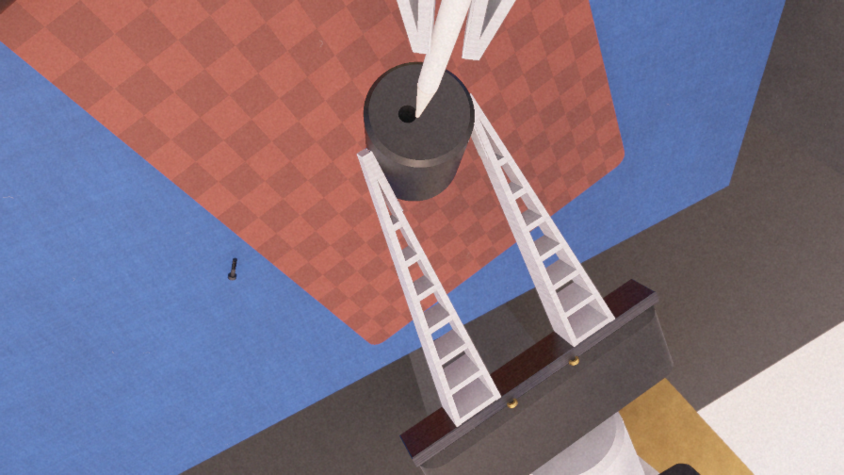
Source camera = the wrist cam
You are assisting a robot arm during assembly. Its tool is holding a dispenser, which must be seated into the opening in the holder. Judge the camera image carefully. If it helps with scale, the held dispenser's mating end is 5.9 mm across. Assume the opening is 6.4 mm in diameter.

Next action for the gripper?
Tilt the dispenser's rear end 4 degrees left and 2 degrees to the far side, pivoting on its tip. Shift the dispenser 3.4 mm left and 3.5 mm to the far side. Then guide it straight in.
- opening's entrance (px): (407, 114)
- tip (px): (417, 115)
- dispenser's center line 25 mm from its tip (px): (427, 86)
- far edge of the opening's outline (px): (408, 105)
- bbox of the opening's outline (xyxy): [398, 105, 416, 122]
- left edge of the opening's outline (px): (398, 112)
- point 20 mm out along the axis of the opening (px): (409, 89)
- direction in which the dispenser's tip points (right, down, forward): [-0.12, 0.15, 0.98]
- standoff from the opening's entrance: 8.0 mm
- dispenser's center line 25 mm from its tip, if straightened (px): (422, 82)
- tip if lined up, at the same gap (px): (408, 104)
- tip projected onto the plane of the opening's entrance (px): (416, 124)
